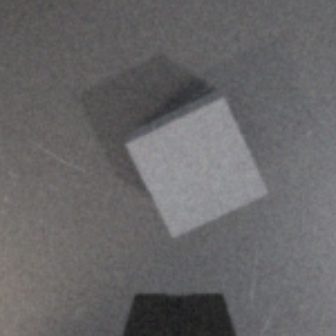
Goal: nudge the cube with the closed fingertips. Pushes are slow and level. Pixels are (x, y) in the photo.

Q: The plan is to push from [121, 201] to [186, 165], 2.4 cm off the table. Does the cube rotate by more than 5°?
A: No

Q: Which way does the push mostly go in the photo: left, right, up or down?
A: right
